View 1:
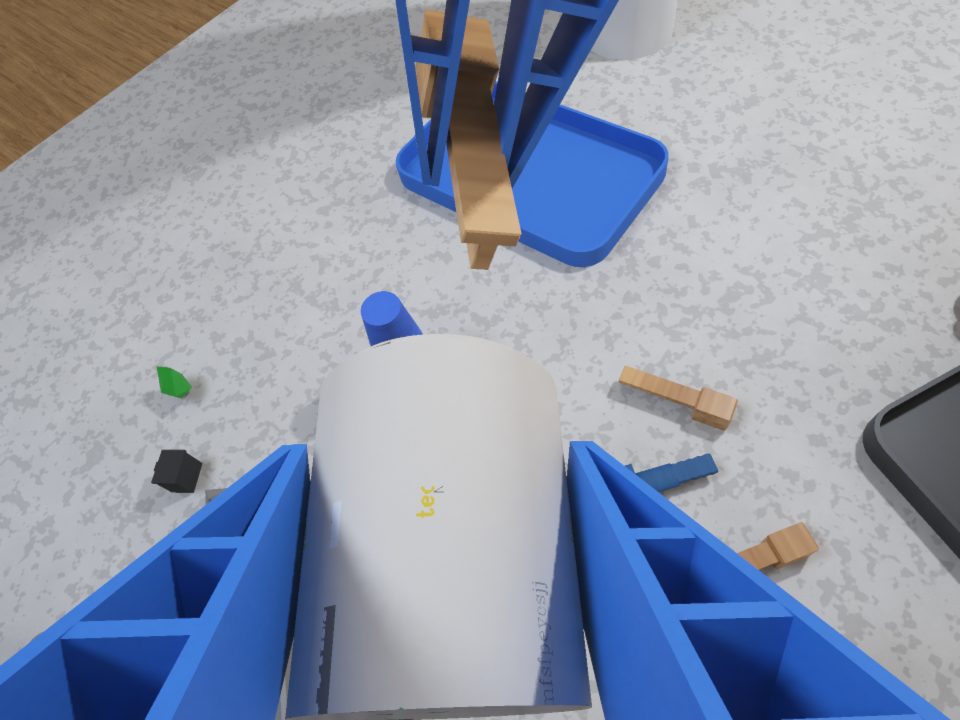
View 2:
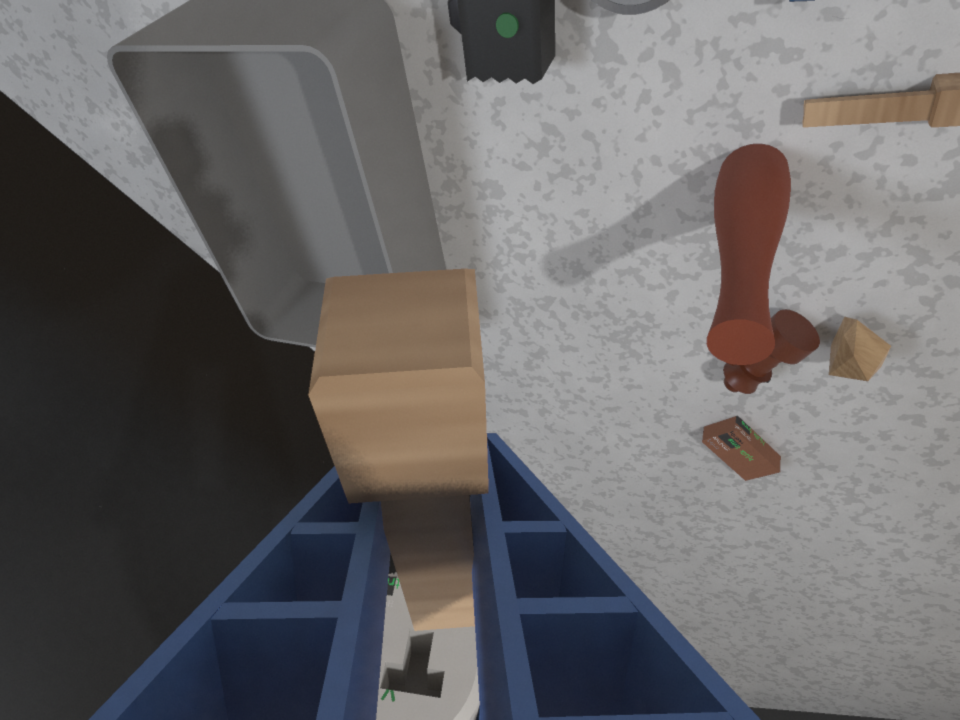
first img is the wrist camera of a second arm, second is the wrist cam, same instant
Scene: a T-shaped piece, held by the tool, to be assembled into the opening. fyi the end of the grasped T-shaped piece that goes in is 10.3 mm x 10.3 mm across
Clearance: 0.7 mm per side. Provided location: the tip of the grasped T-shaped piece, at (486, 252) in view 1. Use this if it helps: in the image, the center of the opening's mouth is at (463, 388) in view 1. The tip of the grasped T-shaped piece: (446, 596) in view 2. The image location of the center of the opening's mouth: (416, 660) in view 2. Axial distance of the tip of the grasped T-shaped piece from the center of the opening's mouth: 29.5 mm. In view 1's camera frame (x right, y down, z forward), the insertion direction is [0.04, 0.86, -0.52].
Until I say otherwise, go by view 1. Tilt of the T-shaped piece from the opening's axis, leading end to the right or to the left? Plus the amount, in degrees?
Right, 5°
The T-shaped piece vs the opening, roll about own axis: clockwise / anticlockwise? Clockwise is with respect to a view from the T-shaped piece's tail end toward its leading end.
Anticlockwise
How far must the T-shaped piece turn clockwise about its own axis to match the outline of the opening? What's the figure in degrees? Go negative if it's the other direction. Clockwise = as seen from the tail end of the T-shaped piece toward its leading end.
11
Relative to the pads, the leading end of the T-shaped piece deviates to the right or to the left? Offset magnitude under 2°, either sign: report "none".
Right
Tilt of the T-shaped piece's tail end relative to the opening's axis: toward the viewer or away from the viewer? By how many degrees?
Toward, 1°
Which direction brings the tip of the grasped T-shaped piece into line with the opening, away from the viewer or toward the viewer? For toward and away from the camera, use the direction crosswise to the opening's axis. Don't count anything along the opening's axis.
Toward
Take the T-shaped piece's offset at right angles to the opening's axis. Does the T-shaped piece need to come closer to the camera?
Yes.
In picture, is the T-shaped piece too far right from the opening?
Yes
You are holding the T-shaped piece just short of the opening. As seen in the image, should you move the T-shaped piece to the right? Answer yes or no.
No
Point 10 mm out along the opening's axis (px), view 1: (462, 334)
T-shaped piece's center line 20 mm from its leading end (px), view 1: (473, 175)
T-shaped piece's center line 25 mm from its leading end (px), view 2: (433, 525)
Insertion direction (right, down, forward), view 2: [-0.06, 0.66, 0.75]
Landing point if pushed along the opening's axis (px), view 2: (442, 652)
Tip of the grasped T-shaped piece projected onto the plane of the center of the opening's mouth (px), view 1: (494, 395)
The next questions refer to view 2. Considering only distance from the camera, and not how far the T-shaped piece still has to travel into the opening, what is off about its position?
It is too far from the camera
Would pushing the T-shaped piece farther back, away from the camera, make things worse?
Yes
